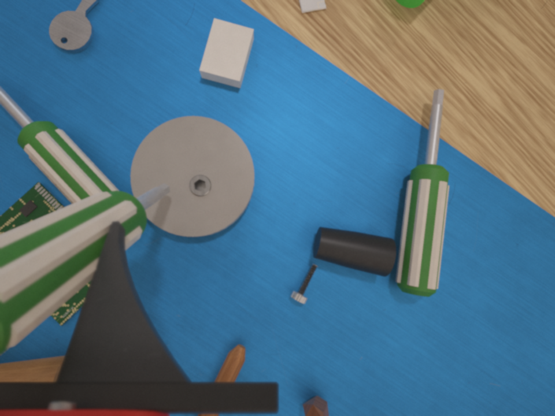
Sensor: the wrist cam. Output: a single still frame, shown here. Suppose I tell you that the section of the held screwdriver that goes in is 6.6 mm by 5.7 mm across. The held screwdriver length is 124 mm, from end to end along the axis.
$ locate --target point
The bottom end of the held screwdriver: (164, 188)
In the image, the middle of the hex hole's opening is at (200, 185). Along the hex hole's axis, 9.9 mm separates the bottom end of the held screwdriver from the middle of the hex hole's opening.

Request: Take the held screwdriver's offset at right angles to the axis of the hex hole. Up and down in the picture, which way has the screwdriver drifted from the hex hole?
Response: Down

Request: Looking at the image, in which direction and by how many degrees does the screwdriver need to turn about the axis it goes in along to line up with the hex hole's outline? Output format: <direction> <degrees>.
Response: counterclockwise 8

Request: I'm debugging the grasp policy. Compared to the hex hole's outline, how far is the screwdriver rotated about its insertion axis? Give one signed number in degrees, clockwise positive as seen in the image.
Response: 8°

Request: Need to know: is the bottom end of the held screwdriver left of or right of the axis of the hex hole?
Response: Left

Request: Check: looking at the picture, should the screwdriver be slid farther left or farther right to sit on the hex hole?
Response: Farther right

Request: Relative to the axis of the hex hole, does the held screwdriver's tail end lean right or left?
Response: Left

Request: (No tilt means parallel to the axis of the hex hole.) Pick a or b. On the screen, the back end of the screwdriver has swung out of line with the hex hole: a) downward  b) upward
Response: a

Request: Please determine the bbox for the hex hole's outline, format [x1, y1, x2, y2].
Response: [194, 179, 205, 191]

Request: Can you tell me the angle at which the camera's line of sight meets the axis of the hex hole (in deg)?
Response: 12

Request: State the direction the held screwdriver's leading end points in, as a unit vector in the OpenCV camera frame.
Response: [0.02, -0.27, 0.96]

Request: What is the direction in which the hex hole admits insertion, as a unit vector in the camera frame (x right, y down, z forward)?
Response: [-0.07, 0.08, 0.99]

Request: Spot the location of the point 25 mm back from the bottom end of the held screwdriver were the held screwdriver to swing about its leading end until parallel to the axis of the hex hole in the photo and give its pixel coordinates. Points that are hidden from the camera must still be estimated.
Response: (150, 181)

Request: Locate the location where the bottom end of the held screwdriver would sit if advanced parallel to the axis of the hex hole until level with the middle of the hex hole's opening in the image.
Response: (169, 191)

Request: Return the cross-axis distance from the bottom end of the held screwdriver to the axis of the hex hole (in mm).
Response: 17
